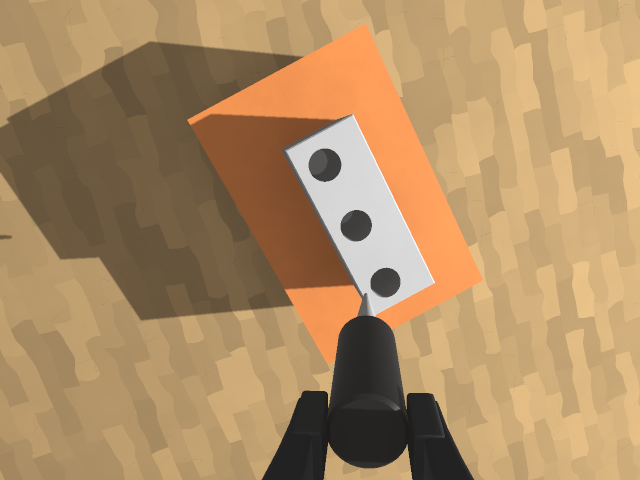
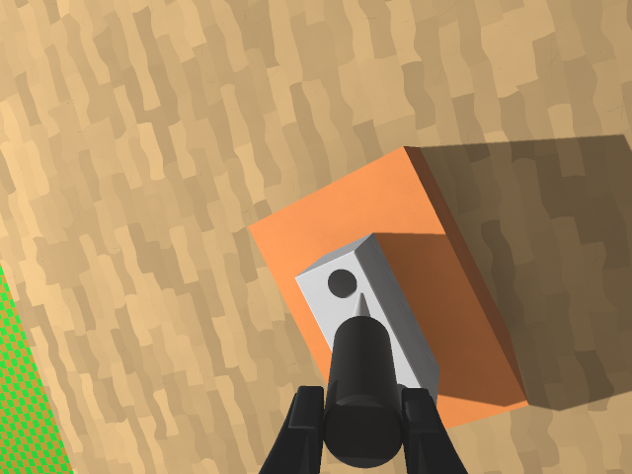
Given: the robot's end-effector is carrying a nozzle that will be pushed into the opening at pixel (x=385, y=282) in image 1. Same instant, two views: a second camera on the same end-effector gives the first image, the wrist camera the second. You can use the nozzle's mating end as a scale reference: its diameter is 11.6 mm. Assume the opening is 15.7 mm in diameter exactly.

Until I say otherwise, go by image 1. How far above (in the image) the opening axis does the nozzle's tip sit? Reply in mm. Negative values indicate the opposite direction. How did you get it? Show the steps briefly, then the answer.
Tip at (366, 295), opening at (385, 282)
Gap along the axis ≈ 17.5 mm
Pushed straight in, it lands at (359, 284)
Its miss has a component of 1.0 px toward the bottom of the picture
Scale that way ≈ 1.91 px/mm
Offset = 1.0 / 1.91 = 0.5 mm
Final answer: -0.5
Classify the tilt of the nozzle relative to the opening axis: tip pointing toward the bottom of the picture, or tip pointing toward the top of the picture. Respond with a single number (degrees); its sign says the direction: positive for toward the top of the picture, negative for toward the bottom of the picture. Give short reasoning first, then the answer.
Tip at (366, 295)
50 mm back along its center line: (366, 337)
If it were straight, that would be at (393, 338)
The difference has a component of 1.1 px toward the top of the picture
At about 2.58 px/mm, that's 1.1 / 2.58 = 0.4 mm
Its tail end leans asin(0.4 / 50) = 0° that way
Final answer: 0
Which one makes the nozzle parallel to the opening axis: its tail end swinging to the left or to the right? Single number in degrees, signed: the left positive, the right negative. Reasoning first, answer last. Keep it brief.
Tip at (366, 295)
50 mm back along its center line: (366, 337)
If it were straight, that would be at (393, 338)
The difference has a component of 26.8 px to the left
At about 2.69 px/mm, that's 26.8 / 2.69 = 10.0 mm
Its tail end leans asin(10.0 / 50) = 12° that way, so its tip points to the right
Final answer: -12
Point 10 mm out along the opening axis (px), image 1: (390, 288)
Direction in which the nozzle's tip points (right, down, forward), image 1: [0.09, -0.19, 0.98]
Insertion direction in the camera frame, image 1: [-0.11, -0.20, 0.97]
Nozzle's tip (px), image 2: (361, 294)
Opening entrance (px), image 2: (342, 283)
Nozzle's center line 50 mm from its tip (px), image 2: (361, 336)
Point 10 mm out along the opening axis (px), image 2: (337, 289)
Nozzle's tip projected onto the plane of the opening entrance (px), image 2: (368, 284)
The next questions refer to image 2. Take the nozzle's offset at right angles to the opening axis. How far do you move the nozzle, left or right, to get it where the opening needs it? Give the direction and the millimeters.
13.6 mm left
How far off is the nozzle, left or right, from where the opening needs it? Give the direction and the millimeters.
13.6 mm right
